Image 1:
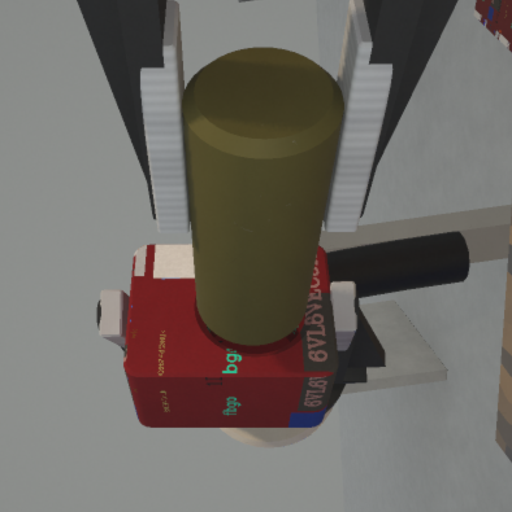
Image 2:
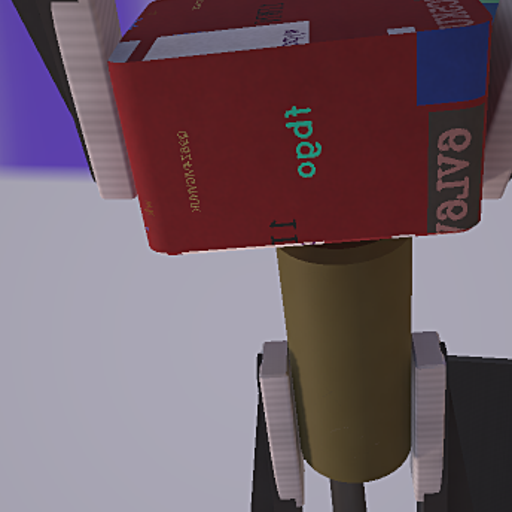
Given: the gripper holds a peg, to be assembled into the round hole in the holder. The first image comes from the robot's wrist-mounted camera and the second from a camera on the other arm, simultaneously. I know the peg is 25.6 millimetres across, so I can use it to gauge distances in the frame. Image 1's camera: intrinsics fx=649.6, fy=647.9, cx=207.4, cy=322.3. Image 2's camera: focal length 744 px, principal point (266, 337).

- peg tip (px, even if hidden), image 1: (251, 302)
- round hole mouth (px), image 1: (254, 305)
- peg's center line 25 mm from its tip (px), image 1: (255, 233)
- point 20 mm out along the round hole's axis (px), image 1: (257, 254)
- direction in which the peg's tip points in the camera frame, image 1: [0.03, 0.53, 0.85]
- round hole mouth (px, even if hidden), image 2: (346, 185)
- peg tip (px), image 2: (341, 218)
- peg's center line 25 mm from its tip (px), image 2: (348, 327)
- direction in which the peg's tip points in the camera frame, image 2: [-0.12, -0.79, -0.60]
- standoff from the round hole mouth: 8.9 mm
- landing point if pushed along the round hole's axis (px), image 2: (339, 173)
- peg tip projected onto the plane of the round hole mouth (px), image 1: (250, 323)

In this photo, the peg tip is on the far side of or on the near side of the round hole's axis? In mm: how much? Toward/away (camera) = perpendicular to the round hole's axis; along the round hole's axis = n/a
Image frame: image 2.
5.3 mm to the far side

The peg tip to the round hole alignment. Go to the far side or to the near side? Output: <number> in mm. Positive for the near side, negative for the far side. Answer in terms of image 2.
5.3

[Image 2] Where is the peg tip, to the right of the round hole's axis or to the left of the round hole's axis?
left

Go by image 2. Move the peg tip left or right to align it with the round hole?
right

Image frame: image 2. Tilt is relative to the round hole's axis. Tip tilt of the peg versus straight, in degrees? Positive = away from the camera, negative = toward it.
-2°

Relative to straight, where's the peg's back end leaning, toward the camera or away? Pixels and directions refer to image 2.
It's leaning away from the camera.

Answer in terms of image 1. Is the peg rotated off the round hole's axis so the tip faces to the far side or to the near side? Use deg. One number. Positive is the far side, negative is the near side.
2

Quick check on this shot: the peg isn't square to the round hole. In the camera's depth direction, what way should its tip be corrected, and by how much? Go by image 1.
Toward the camera, 2°
